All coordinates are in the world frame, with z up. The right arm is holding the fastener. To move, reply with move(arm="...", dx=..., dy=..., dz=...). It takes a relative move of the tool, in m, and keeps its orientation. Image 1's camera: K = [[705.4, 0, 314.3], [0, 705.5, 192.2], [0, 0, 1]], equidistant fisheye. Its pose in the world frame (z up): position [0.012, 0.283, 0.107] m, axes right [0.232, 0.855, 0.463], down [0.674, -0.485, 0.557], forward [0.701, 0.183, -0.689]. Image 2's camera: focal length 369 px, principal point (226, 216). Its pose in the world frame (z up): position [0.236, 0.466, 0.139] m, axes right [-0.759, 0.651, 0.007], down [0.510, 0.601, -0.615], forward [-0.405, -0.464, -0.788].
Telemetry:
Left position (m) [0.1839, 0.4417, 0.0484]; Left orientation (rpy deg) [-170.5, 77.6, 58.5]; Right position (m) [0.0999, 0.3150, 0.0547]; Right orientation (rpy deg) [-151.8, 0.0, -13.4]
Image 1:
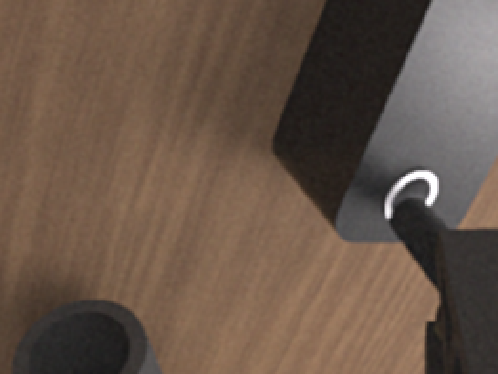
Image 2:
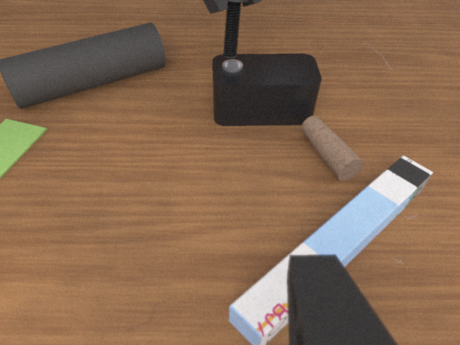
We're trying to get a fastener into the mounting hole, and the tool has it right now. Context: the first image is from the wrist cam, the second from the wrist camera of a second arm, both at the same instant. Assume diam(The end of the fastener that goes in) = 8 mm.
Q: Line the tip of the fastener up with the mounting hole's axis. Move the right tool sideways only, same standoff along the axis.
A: move(arm="right", dx=0.0003, dy=0.0029, dz=0.0000)
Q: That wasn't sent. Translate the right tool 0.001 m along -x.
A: move(arm="right", dx=-0.0010, dy=0.0000, dz=0.0000)
